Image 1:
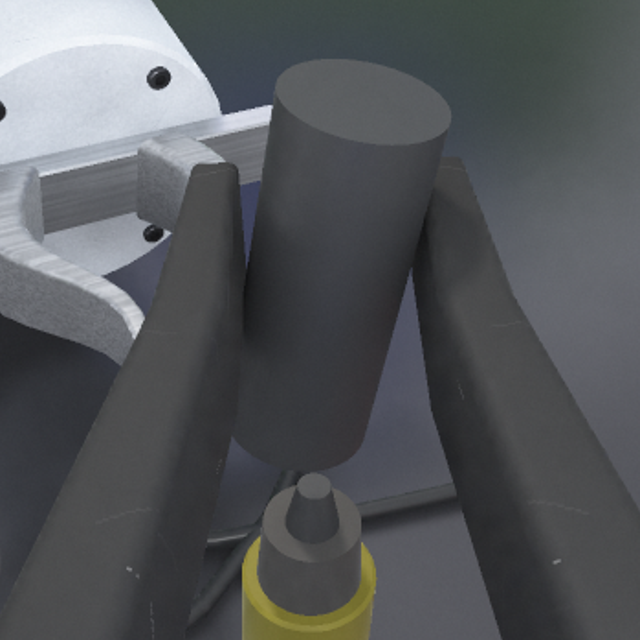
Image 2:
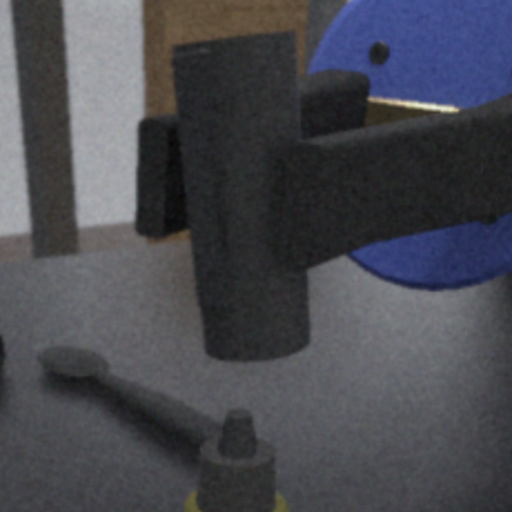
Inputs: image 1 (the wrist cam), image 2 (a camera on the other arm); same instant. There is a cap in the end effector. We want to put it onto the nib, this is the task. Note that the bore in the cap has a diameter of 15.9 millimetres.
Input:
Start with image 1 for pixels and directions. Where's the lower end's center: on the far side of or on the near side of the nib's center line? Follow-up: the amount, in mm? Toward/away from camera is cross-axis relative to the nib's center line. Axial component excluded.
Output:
0 mm

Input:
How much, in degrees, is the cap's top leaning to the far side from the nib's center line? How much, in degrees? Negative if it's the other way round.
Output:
1

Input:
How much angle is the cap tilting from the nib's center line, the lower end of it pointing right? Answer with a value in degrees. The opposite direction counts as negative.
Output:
-7

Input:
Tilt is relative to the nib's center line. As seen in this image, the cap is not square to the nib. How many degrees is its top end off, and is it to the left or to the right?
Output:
7 degrees, to the right

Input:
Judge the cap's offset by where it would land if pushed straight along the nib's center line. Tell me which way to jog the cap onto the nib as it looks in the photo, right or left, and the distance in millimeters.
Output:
Right, 3 millimeters

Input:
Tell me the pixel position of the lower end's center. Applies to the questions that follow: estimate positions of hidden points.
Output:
(295, 419)

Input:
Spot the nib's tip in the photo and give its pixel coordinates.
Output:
(314, 486)

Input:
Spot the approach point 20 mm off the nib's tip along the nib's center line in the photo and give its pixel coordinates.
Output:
(321, 376)

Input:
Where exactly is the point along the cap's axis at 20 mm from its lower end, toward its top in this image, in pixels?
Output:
(322, 295)

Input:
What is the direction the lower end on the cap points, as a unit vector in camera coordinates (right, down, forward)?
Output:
[-0.15, 0.78, 0.60]

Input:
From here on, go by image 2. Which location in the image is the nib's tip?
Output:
(239, 413)

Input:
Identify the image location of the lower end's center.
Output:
(257, 346)

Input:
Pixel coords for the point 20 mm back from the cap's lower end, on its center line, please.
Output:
(247, 221)

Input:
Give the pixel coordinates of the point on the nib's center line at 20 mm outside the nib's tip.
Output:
(243, 300)

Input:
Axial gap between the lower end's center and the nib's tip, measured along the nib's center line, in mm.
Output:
13 mm

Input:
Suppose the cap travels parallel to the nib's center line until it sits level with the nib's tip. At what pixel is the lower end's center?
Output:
(254, 416)

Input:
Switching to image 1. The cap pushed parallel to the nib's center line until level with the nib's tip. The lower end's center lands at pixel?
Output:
(292, 486)

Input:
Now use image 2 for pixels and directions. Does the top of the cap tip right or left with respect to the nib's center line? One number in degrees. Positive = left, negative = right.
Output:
7

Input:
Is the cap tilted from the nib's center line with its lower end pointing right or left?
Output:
Right

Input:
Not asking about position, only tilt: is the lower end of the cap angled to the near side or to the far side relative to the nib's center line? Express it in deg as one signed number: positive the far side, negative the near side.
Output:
-2
